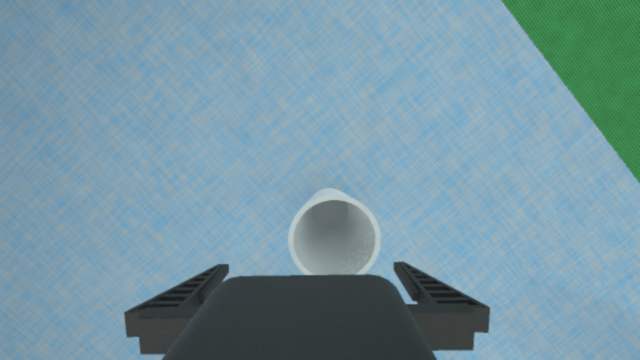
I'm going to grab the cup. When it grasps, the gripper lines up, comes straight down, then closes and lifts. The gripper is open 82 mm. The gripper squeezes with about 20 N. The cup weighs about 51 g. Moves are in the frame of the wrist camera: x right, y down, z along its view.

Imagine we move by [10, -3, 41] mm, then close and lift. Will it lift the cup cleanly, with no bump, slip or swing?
No.
